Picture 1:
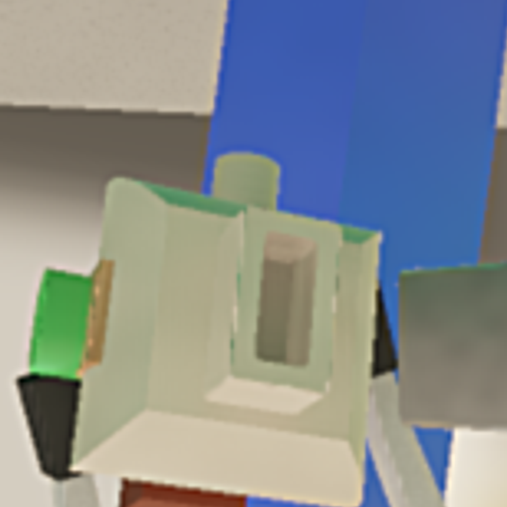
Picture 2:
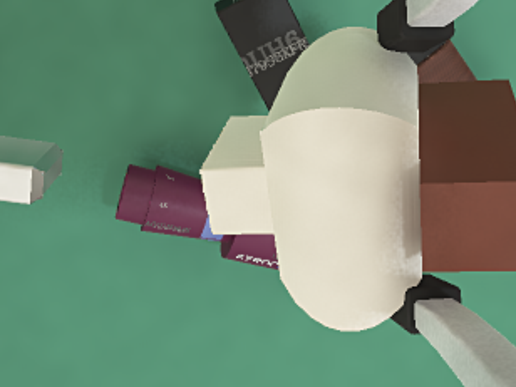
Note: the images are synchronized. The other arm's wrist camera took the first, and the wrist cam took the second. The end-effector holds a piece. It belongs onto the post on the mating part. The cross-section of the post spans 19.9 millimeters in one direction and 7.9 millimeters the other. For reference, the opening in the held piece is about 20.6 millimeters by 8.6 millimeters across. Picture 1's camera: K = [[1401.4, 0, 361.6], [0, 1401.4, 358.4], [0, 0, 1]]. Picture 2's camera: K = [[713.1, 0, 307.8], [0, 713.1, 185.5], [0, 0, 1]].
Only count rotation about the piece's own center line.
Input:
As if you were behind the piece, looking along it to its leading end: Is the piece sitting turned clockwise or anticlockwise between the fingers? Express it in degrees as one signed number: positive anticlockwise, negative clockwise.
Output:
26.5
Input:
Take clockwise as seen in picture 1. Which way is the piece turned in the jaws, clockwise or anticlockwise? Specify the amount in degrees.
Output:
26.5 degrees clockwise
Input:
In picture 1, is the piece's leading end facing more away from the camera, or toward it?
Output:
Toward
